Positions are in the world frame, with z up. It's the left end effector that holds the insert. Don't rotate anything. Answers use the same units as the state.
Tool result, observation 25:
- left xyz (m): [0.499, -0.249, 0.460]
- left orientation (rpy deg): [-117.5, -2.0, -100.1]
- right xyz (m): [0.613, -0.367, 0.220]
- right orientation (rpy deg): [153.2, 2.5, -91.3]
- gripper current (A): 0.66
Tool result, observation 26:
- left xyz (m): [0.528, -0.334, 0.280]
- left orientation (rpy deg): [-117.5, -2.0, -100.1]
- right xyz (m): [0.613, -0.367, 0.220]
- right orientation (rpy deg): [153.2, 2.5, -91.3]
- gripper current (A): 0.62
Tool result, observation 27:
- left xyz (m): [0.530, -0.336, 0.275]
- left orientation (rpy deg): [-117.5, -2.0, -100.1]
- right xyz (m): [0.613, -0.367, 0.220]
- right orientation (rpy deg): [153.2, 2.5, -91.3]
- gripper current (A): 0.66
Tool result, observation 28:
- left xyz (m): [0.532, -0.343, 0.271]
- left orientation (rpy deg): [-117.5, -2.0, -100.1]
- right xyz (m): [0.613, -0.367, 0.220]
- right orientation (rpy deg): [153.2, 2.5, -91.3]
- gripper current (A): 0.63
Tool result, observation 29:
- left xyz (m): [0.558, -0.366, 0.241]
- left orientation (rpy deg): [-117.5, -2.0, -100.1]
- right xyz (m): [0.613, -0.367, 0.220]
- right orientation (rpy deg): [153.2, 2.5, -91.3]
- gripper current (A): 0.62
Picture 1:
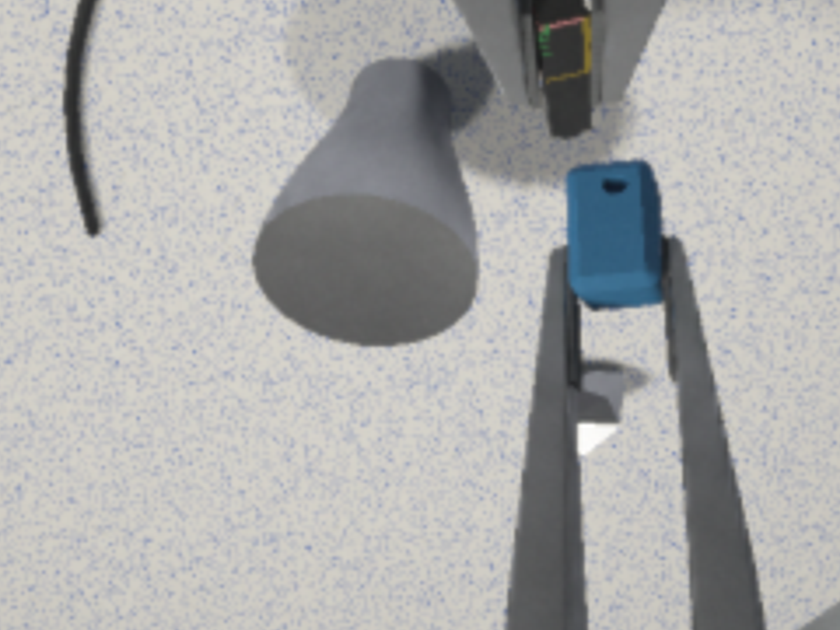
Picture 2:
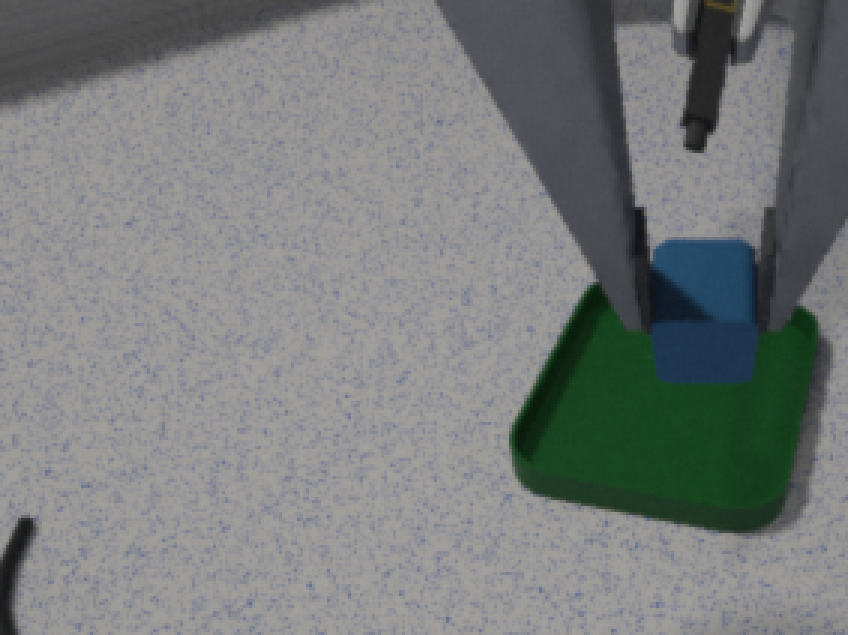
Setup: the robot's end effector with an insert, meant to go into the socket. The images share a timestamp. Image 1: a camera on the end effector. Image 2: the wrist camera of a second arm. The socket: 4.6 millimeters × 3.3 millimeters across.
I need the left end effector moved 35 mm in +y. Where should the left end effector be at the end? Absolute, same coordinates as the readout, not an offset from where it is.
[0.558, -0.331, 0.241]
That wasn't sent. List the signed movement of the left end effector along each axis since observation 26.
[0.030, -0.032, -0.039]
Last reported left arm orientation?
[-117.5, -2.0, -100.1]
